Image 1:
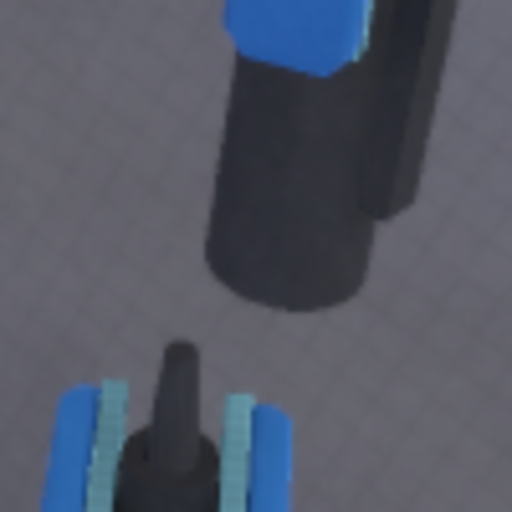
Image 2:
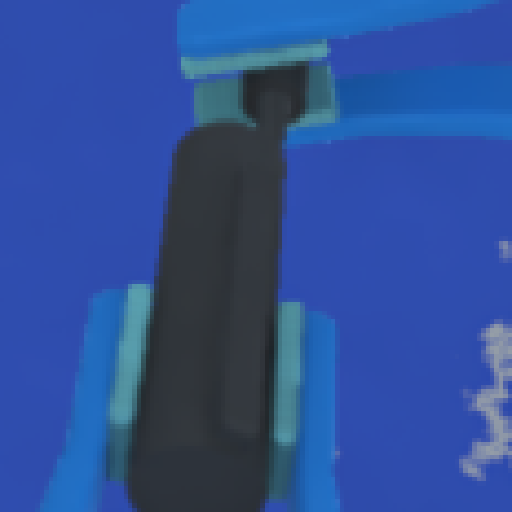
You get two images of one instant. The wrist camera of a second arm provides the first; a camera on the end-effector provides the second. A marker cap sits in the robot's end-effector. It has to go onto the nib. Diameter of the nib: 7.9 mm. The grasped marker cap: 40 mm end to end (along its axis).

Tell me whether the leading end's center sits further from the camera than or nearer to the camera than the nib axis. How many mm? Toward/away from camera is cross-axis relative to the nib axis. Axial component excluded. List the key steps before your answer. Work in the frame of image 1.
Image 1: leading end at [284, 264], nib at [181, 350]
Image 2: leading end at [229, 162], nib at [269, 164]
Let g be the gap along the axis, d the offset away from image 1's camera, and s the offset to the right in image 1
s ≈ 6.4 mm
In image 1 it looks 6.6 mm out along the axis: 0.79 g + 0.61 d - 0.02 s = 6.6
In image 2 it looks -4.0 mm across the axis (right is positive): -0.99 d - 0.16 s = -4.0
Solving: g = 6.2 mm, d = 3.0 mm
Answer: 3.0 mm further
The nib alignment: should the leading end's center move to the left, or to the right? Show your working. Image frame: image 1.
Leading end at [284, 264], nib at [181, 350]
Gap along the axis ≈ 6.2 mm
Pushed straight on, it lands at [275, 335]
Its miss has a component of 91.5 px to the right
Scale that way ≈ 14.27 px/mm
Offset = 91.5 / 14.27 = 6.4 mm
Answer: Left
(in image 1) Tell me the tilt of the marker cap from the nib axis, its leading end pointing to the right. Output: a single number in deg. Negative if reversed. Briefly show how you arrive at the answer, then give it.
Leading end at [284, 264]
10 mm back along its center line: [306, 143]
If it were straight, that would be at [300, 142]
The difference has a component of 6.7 px to the right
At about 14.98 px/mm, that's 6.7 / 14.98 = 0.4 mm
Its rear end leans asin(0.4 / 10) = 2° that way, so its leading end points to the left
Answer: -2
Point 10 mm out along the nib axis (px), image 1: [193, 232]
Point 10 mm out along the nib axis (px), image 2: [265, 234]
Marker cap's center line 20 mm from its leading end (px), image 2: [214, 308]
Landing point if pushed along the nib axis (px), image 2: [233, 120]
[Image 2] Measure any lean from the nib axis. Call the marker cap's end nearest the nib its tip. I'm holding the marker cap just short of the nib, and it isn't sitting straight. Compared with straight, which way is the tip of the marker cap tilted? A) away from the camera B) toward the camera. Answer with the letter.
A
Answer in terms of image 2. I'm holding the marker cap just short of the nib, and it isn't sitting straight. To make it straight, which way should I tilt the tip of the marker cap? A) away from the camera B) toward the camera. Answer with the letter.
B
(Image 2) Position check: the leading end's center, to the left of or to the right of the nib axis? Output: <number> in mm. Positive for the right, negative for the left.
-4.1
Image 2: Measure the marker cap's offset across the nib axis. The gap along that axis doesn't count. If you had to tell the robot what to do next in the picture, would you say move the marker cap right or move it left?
I'd say move it right.
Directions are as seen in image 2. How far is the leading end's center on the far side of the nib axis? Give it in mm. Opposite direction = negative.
-5.8
